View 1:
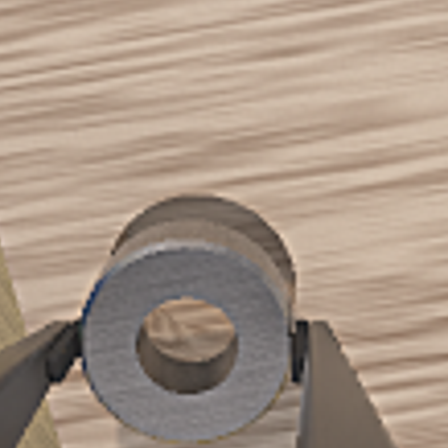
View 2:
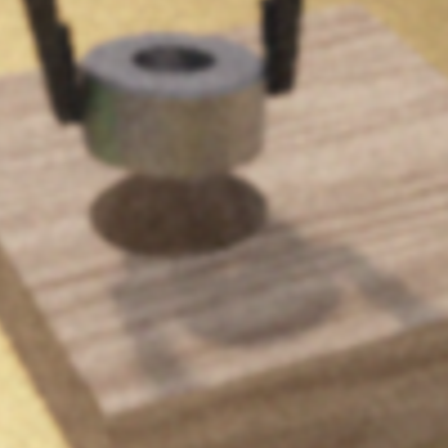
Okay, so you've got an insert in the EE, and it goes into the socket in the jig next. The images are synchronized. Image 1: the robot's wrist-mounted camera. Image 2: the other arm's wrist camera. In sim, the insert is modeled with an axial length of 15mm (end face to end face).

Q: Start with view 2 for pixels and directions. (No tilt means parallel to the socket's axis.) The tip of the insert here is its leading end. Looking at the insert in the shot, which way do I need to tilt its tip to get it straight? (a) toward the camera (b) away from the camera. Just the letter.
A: b
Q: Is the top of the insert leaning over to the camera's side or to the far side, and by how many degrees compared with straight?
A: To the far side, 6 degrees.
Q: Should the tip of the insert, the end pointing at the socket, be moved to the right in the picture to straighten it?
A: Yes
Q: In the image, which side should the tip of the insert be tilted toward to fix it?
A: Right
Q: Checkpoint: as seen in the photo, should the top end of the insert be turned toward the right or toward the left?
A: left
